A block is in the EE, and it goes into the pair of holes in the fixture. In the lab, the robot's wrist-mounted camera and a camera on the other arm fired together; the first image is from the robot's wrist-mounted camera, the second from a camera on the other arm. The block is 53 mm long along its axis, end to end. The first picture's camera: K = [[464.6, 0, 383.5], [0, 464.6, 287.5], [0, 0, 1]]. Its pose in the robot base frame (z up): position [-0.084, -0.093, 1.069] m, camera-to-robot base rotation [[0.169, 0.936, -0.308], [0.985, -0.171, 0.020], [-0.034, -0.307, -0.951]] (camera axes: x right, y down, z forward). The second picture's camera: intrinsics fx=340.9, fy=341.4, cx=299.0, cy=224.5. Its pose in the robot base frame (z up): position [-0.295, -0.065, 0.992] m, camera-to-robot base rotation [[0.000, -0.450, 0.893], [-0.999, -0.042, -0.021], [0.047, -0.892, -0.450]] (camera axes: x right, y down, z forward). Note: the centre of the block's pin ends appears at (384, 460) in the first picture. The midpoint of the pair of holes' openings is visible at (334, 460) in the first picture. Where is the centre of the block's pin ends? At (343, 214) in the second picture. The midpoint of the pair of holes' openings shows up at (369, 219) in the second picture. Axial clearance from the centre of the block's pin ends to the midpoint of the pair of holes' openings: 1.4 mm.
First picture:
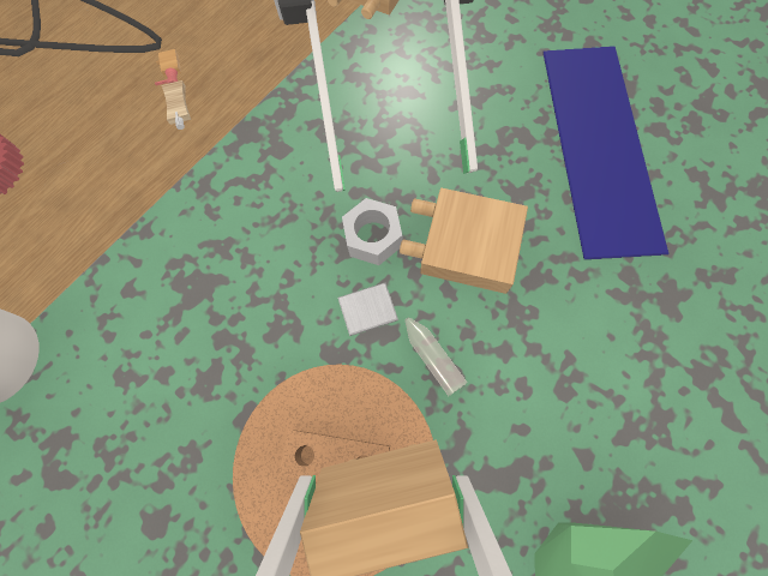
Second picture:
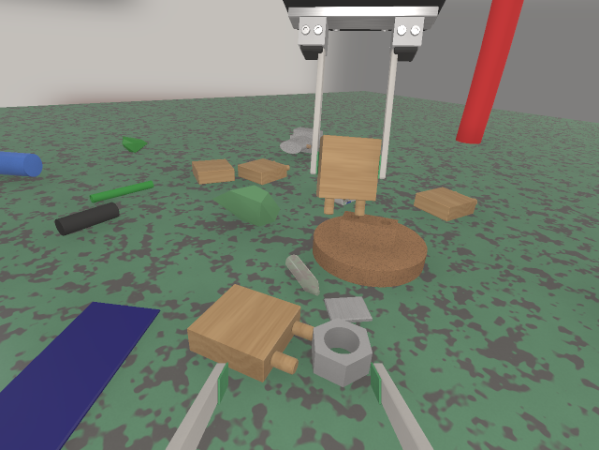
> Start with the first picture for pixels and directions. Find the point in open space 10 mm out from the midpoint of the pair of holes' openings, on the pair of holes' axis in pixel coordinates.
(330, 462)

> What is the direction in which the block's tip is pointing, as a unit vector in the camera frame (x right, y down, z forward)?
[0.00, 0.00, 1.00]

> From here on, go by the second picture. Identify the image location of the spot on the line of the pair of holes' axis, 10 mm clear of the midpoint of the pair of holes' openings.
(371, 206)

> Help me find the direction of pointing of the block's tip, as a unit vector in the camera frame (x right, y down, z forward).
[-0.06, 0.99, 0.15]

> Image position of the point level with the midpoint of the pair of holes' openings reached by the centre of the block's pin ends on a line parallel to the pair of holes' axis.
(343, 216)

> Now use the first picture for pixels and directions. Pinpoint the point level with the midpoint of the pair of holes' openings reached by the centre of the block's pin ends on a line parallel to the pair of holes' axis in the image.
(384, 460)

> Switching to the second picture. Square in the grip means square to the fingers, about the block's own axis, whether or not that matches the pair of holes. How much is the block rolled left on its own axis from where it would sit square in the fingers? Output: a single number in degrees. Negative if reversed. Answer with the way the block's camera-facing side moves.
-14

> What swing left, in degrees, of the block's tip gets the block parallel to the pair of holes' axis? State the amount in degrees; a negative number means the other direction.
2

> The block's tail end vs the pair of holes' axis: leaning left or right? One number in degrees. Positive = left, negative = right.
2

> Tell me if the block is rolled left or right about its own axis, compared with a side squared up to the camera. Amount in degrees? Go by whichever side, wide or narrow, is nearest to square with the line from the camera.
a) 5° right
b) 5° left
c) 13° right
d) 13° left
c

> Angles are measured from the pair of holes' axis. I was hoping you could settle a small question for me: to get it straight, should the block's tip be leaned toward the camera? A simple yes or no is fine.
No

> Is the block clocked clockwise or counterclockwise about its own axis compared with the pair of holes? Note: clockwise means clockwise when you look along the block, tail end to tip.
Counterclockwise
